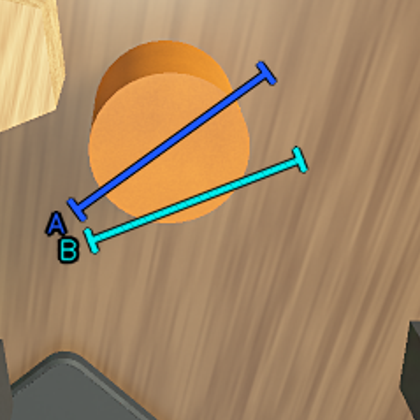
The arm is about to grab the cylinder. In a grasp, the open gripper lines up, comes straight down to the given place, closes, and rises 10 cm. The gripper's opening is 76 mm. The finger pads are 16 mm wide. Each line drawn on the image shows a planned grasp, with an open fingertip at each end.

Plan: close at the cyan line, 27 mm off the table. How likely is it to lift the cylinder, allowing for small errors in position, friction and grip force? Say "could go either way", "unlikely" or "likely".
unlikely
